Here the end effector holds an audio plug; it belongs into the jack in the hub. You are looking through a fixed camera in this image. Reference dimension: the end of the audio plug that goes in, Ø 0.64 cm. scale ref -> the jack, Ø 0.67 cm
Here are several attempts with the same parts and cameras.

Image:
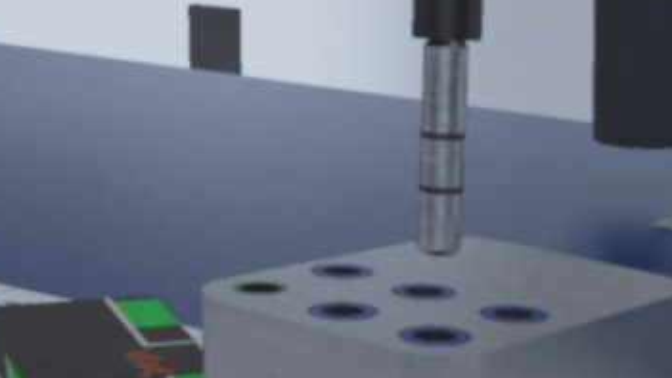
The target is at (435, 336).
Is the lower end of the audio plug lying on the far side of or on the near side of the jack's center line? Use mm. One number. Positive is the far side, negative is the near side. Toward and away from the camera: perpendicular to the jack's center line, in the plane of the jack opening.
0.0

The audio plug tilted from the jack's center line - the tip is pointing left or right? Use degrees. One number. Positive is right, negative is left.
-0.2

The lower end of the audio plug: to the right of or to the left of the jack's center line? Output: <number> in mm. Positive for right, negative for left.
0.1

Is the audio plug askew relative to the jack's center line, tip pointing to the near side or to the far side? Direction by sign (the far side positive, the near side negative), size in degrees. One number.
-0.3
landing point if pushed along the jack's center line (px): (435, 336)
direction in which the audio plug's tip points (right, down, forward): [-0.06, 0.95, 0.31]
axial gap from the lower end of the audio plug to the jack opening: 12.4 mm

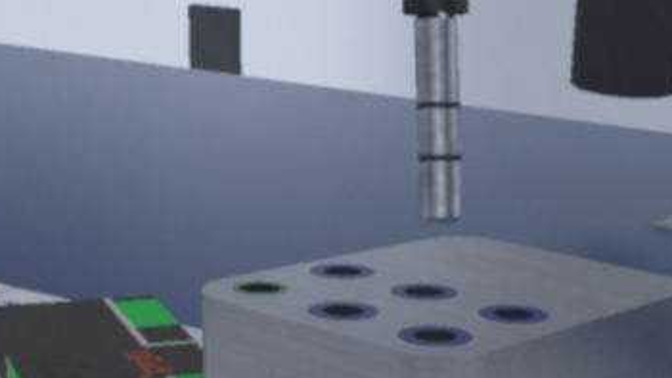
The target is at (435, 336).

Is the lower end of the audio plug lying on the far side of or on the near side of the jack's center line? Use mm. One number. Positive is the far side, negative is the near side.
7.1

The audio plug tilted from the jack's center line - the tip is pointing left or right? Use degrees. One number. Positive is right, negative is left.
3.7

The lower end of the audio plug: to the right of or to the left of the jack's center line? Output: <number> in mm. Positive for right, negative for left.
0.4

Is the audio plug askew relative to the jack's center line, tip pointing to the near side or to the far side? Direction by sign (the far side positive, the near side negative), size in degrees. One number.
-8.0
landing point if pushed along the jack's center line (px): (438, 323)
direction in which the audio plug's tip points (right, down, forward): [0.02, 0.98, 0.19]
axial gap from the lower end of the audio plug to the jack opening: 15.5 mm

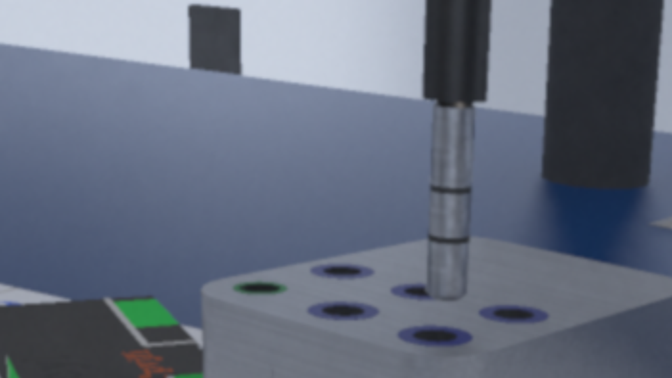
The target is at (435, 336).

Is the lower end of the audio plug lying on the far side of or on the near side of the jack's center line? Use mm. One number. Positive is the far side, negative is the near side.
10.9

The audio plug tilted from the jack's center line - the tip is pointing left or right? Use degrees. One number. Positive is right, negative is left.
-0.2

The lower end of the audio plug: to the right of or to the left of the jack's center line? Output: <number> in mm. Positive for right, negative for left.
1.5

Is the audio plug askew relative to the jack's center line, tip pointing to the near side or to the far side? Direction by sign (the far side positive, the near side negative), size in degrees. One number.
-0.5
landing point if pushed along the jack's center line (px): (445, 317)
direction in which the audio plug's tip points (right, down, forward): [-0.06, 0.95, 0.31]
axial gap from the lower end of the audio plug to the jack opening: 3.1 mm

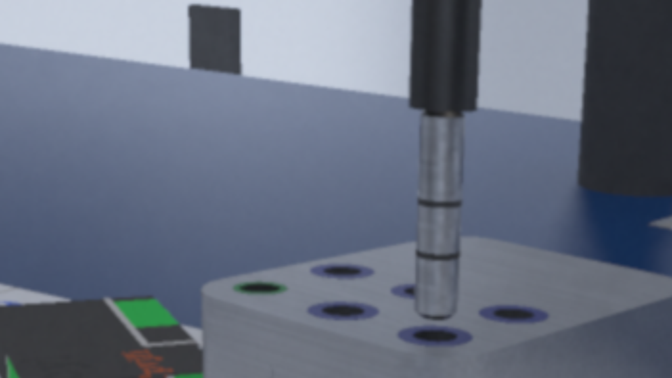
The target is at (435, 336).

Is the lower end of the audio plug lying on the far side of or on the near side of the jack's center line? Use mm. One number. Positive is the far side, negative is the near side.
0.0

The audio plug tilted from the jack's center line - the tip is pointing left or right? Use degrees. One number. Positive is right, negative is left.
0.0

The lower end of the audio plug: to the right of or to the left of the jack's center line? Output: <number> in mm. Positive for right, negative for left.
0.0

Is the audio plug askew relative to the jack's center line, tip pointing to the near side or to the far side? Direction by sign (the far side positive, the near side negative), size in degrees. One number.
0.0
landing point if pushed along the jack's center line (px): (435, 336)
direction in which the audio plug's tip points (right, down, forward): [-0.05, 0.95, 0.32]
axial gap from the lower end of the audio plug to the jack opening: 3.0 mm

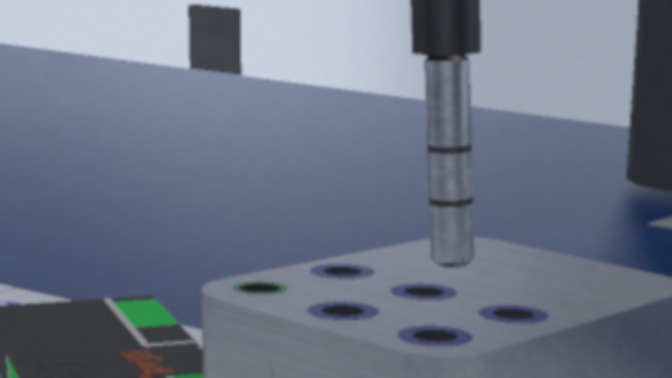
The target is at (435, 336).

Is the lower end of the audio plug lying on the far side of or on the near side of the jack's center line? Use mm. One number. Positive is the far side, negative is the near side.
1.2

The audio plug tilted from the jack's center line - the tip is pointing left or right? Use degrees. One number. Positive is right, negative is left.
3.8

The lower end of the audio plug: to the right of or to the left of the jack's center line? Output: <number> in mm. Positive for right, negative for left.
2.2

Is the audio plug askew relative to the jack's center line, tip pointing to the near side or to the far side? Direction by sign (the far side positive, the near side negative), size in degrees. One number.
1.2
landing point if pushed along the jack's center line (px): (450, 334)
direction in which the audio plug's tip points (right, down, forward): [0.01, 0.94, 0.34]
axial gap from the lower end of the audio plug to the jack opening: 10.6 mm
